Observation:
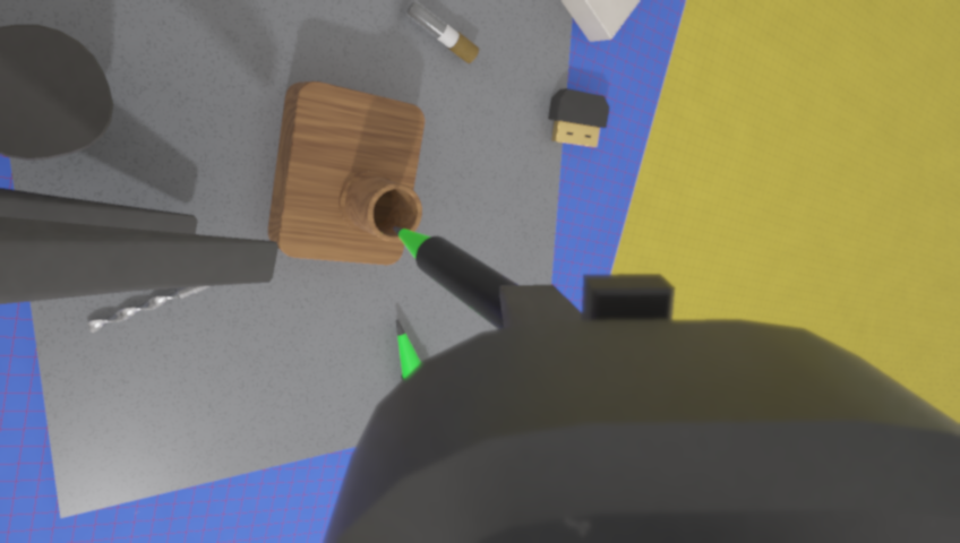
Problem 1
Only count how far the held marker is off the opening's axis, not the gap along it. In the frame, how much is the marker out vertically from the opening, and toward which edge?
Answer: 6.1 mm, toward the bottom edge
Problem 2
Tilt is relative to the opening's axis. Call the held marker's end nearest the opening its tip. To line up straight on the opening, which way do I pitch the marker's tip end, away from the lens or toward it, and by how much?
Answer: Away from the lens, 3°
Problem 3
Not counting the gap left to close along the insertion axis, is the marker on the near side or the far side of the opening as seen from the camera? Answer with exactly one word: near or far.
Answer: near
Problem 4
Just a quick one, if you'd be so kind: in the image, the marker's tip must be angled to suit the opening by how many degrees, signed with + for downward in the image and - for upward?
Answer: +5°
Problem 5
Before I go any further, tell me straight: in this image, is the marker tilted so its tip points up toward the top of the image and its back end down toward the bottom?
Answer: Yes
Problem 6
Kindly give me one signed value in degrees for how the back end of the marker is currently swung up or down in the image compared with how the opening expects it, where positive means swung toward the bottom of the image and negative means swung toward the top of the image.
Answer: +5°
